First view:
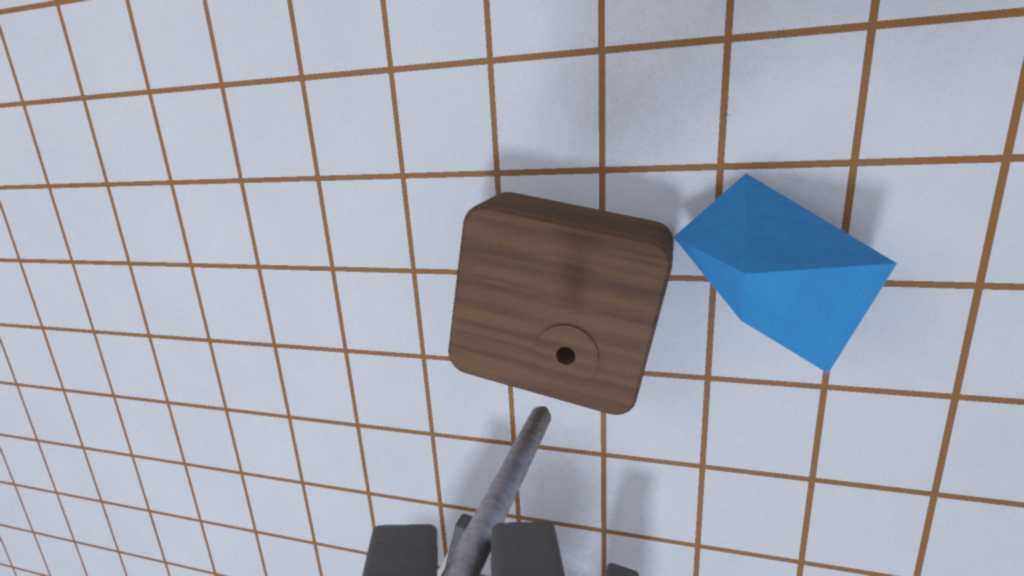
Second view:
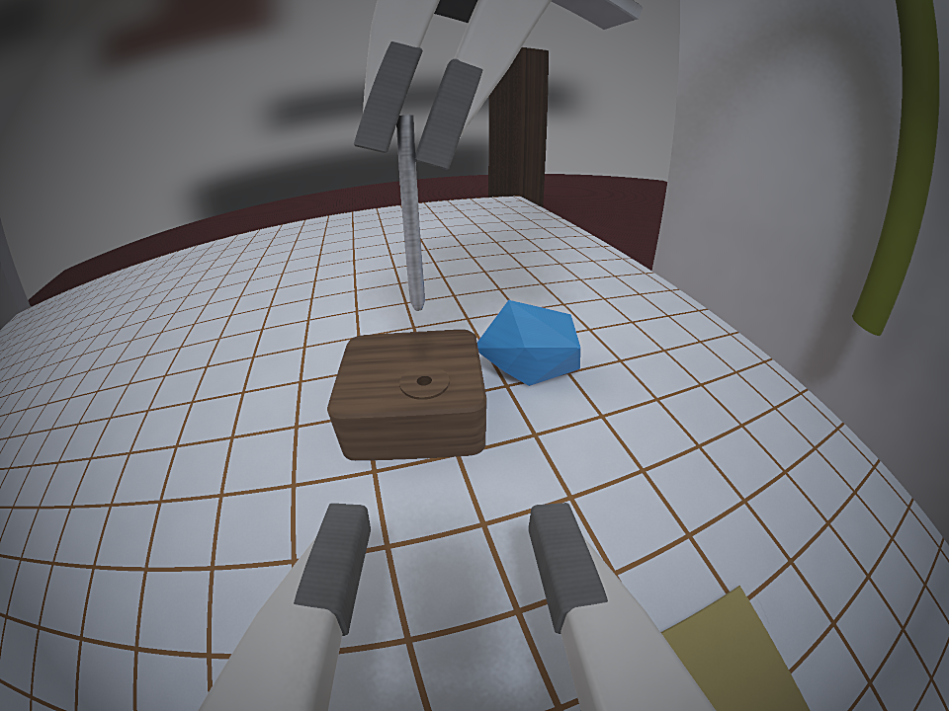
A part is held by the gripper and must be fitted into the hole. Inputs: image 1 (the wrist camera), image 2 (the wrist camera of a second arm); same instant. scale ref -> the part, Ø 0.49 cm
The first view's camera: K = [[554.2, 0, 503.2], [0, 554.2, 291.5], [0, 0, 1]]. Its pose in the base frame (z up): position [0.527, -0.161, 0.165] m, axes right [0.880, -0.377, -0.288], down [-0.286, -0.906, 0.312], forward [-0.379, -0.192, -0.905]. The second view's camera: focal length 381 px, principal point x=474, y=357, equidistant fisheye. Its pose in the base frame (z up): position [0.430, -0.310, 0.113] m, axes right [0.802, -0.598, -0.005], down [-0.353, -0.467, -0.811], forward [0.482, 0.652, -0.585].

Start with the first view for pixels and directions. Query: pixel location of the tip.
x=543, y=410
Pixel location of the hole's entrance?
x=565, y=355
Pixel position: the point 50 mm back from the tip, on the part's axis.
x=470, y=556
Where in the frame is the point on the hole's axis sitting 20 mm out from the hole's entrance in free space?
x=550, y=389
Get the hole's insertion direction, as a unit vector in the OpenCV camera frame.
[0.29, -0.31, 0.91]
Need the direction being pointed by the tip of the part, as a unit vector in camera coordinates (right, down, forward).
[0.28, -0.23, 0.93]
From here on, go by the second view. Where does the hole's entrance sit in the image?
x=424, y=380
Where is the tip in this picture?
x=418, y=309
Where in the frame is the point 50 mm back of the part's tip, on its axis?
x=406, y=148
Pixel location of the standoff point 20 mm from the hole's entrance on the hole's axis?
x=419, y=334
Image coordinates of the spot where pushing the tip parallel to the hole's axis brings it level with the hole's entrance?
x=425, y=381
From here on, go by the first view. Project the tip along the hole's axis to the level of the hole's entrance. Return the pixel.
x=567, y=357
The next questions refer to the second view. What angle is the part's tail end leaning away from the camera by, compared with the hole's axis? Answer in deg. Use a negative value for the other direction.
5
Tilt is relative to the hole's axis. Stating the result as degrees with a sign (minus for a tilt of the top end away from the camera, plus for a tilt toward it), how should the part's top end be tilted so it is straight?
+5°
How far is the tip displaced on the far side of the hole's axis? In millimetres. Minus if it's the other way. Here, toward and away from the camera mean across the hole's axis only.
-0.4
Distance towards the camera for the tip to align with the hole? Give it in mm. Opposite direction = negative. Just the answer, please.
-0.4
